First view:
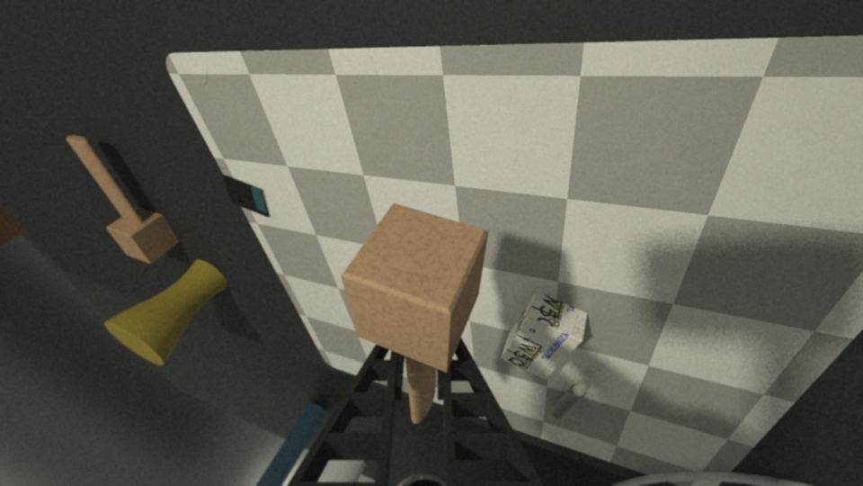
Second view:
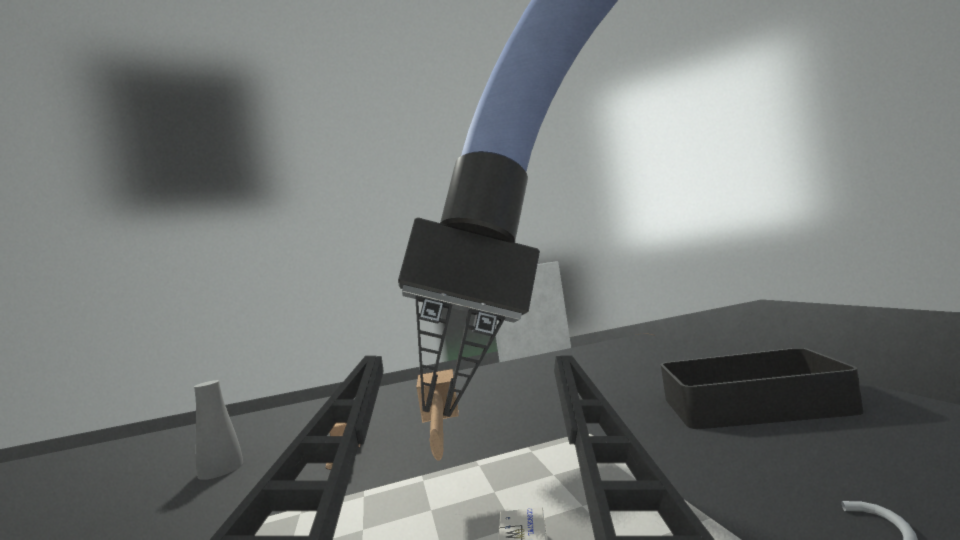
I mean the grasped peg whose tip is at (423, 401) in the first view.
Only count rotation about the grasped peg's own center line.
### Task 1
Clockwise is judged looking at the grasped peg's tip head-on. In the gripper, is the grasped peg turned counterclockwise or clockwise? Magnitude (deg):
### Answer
22.9° counterclockwise
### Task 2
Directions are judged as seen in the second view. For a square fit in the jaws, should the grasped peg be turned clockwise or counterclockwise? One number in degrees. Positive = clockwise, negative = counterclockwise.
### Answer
22.9
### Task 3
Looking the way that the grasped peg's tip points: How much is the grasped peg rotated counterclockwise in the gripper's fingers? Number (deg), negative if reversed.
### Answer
-22.9
